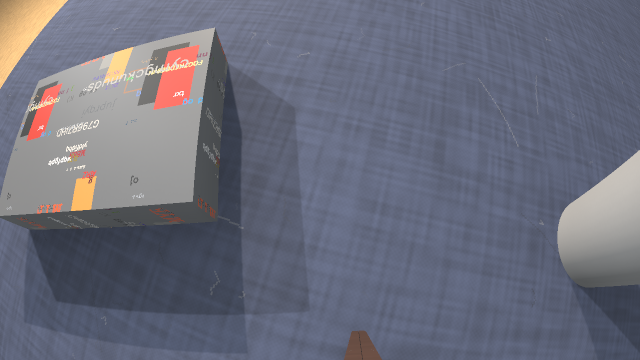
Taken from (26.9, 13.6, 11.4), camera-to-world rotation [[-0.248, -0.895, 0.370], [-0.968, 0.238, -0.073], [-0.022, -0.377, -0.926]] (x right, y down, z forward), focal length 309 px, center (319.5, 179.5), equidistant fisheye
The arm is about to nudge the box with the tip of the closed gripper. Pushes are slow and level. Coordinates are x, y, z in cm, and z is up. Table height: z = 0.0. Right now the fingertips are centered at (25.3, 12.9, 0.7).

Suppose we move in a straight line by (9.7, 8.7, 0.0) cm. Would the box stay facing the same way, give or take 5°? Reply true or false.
false
